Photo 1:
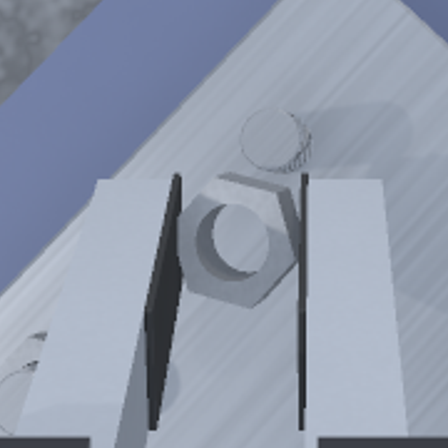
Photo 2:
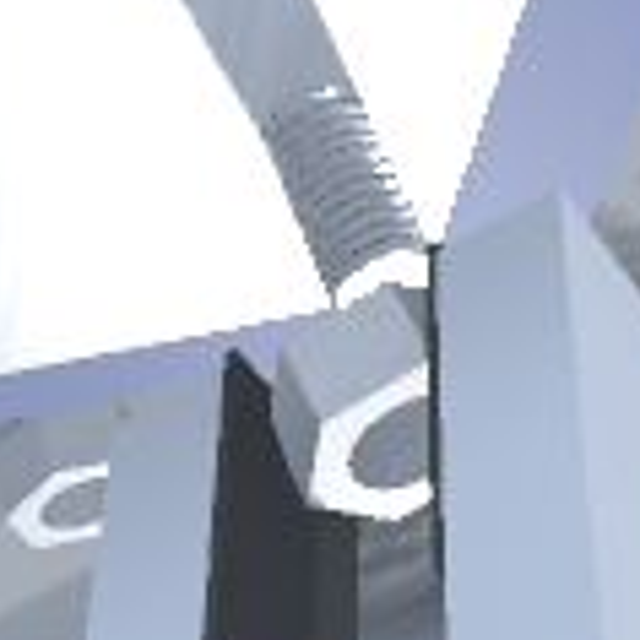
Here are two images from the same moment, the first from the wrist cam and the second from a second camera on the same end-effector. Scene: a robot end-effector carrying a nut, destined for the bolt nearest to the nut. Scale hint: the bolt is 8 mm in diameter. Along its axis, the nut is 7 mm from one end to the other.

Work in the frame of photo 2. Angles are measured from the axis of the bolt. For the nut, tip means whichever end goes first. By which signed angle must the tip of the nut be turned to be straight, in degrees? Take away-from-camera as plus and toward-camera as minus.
-8°
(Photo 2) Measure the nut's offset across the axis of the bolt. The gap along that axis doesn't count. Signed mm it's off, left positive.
2.8 mm
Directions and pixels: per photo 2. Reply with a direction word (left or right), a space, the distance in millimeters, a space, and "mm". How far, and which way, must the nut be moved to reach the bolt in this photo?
right 2.8 mm
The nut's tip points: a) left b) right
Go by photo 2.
a
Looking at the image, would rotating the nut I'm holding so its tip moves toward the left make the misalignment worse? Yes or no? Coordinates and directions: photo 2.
Yes
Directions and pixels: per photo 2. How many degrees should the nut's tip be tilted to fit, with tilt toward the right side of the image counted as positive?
4°
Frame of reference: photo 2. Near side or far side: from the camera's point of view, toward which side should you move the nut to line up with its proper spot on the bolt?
Far side
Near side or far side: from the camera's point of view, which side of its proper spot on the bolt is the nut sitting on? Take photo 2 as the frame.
Near side
